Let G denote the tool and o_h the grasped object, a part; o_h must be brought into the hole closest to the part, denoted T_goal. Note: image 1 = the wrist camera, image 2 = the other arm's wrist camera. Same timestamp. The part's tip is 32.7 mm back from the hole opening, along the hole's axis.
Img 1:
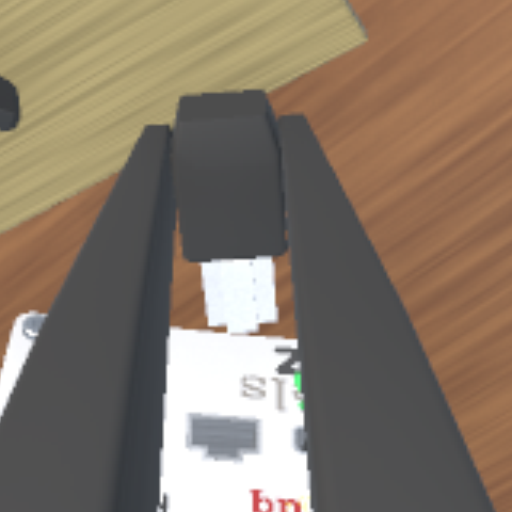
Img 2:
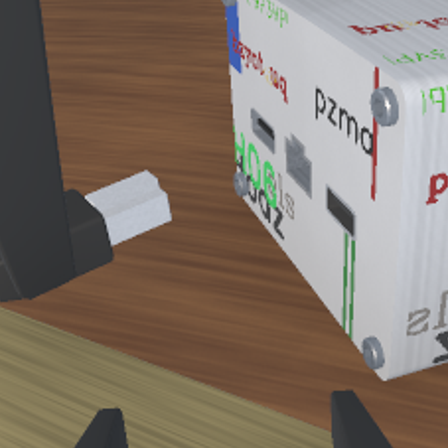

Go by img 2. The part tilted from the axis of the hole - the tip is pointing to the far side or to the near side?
Far side
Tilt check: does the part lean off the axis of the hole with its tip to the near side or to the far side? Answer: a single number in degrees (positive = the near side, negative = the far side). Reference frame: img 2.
-8
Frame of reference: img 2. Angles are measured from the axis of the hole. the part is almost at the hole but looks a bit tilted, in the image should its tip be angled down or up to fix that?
its tip should be angled down.
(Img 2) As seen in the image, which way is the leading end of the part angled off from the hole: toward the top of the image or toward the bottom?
top
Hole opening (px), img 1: (223, 433)
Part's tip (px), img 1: (242, 313)
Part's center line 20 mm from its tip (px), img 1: (232, 215)
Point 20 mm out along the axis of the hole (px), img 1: (235, 361)
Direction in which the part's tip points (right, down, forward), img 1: [0.09, 0.88, 0.46]
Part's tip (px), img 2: (157, 196)
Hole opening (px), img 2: (298, 167)
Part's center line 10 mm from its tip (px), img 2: (115, 213)
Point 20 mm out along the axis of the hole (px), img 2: (213, 185)
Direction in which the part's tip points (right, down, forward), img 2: [0.85, -0.44, 0.29]
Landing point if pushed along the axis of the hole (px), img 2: (299, 164)
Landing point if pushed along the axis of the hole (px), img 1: (221, 436)
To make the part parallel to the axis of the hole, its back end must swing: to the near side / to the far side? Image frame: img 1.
Near side
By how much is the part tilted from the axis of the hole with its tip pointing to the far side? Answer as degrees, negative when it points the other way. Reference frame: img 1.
-2
